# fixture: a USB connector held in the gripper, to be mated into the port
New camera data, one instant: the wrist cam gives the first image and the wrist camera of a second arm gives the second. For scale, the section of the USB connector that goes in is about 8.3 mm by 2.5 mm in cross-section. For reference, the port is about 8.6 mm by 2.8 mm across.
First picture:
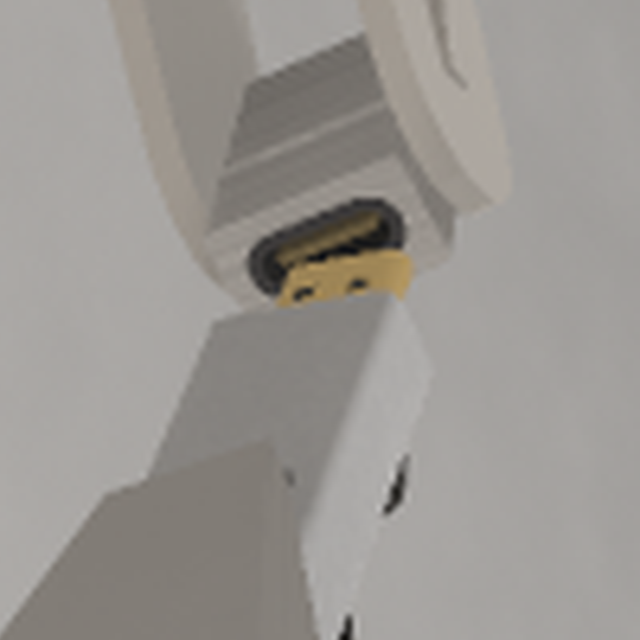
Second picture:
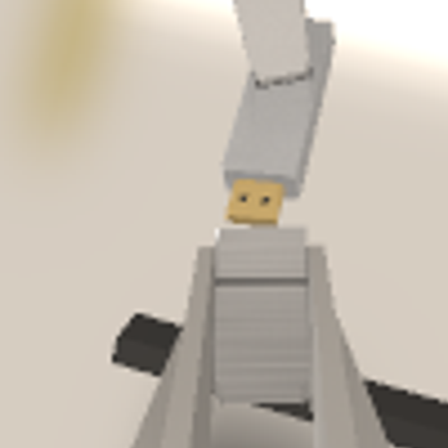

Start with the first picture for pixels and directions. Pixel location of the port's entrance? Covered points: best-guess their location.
(326, 248)
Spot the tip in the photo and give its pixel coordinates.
(351, 271)
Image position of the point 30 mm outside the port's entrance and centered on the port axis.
(271, 504)
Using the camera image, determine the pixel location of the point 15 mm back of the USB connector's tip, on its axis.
(289, 430)
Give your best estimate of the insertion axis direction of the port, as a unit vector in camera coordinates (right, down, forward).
[0.15, -0.53, 0.84]
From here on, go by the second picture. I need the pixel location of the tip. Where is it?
(250, 221)
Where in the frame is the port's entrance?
(261, 239)
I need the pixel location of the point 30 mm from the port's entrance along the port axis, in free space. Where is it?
(261, 75)
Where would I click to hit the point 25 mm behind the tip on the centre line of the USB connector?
(283, 97)
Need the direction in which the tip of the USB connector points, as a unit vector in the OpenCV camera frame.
[-0.21, 0.71, -0.67]
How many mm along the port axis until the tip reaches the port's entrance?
3.3 mm
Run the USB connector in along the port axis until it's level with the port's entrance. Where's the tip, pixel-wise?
(250, 241)
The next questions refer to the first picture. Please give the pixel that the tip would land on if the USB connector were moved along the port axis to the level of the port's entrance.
(356, 246)
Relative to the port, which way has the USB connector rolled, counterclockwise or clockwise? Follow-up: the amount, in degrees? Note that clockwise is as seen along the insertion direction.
clockwise, 7°
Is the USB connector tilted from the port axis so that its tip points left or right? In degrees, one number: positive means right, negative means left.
6
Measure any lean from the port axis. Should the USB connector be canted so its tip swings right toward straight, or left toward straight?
Left
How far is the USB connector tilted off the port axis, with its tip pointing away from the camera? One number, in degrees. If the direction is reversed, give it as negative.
-12
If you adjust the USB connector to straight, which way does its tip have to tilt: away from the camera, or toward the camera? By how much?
Away from the camera, 12 degrees
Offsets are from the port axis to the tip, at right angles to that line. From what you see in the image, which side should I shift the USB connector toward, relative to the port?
The left
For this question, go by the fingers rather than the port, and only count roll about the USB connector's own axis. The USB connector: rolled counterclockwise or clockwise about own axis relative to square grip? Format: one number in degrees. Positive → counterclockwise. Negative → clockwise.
-2
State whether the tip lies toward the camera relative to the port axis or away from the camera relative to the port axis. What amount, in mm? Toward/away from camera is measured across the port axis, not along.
toward, 0.6 mm
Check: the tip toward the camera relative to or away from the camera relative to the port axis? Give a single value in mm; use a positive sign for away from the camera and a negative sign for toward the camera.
-0.6
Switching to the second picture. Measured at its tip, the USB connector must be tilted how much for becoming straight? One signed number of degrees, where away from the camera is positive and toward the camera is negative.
+5°
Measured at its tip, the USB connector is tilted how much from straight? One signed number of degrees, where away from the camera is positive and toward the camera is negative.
-5°
